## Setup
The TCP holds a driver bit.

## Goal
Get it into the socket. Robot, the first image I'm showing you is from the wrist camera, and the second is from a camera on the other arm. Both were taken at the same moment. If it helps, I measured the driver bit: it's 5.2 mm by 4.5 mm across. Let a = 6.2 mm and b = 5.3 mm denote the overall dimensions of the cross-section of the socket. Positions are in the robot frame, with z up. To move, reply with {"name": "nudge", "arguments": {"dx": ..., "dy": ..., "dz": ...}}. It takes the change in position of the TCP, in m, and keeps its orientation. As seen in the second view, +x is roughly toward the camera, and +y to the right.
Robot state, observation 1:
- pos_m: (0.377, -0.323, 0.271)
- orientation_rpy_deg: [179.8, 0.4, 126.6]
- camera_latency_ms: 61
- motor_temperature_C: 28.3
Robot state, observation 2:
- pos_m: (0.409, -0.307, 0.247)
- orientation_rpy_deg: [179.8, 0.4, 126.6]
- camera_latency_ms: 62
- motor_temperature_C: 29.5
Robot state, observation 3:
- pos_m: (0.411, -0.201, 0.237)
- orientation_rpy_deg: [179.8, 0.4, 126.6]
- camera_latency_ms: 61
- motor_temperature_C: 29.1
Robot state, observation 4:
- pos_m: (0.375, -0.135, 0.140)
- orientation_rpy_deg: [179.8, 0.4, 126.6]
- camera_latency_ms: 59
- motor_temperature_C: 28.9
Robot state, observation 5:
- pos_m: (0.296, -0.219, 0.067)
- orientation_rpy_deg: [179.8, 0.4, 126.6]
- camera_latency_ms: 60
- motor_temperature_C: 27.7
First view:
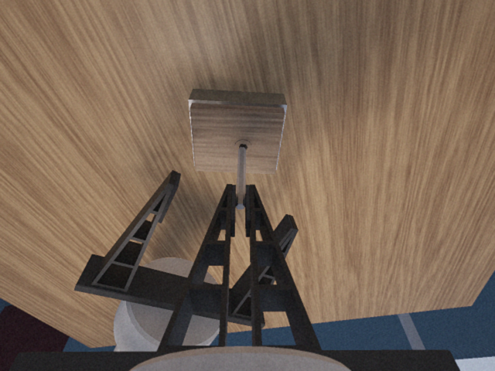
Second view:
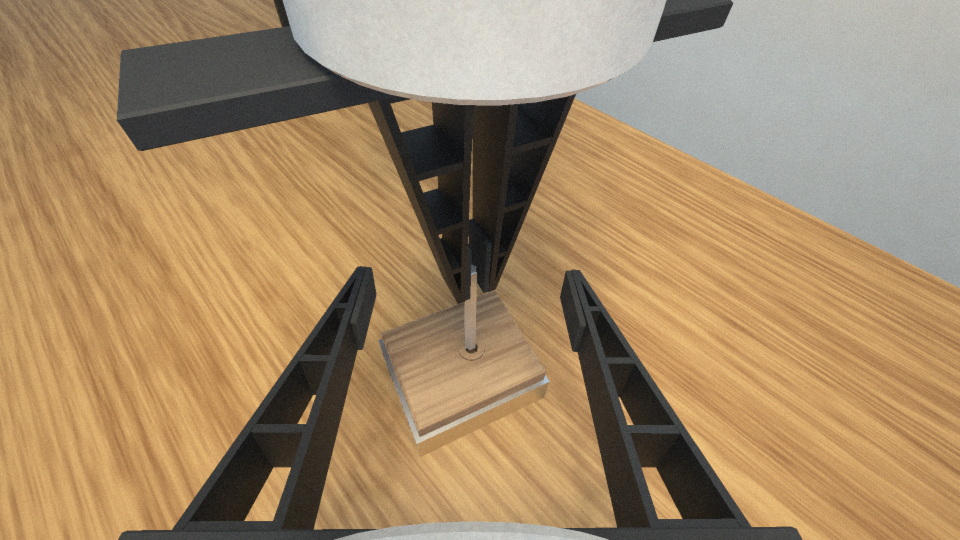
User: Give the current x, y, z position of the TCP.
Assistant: (0.296, -0.219, 0.067)
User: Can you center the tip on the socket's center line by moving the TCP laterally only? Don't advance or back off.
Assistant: {"name": "nudge", "arguments": {"dx": 0.000, "dy": 0.000, "dz": 0.000}}
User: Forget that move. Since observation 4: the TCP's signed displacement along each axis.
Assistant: (-0.079, -0.084, -0.073)
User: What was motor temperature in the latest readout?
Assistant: 27.7 C
